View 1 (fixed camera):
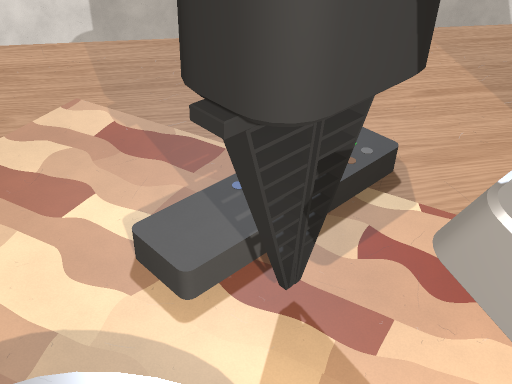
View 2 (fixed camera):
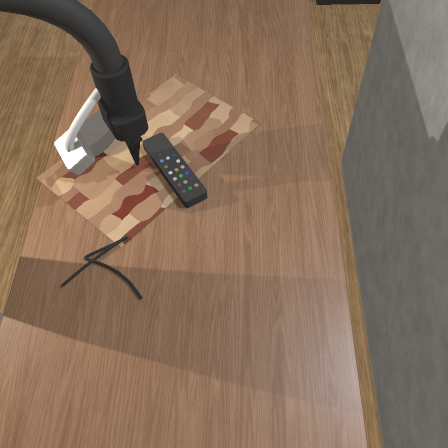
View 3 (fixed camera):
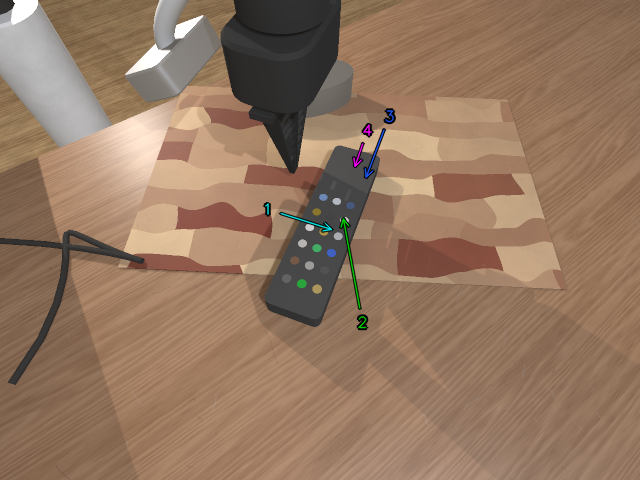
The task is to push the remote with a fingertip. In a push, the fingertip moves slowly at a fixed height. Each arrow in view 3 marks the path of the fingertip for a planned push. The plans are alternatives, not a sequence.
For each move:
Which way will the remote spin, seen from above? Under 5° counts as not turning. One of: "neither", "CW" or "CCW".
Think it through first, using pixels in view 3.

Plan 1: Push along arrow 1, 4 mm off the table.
Center of mass: (328, 225)
Path: (280, 213) to (331, 229)
The line of the push goes through the center of mass.
That leaves almost no lever to turn it.
Answer: neither

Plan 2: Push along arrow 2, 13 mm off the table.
Center of mass: (328, 225)
Path: (359, 308) to (343, 218)
Looking along the push, its line passes 13 mm right of the center of mass.
The fingertip meets that side 63° from head-on, so it slides along it, and the force ends up near the center of mass.
Answer: neither
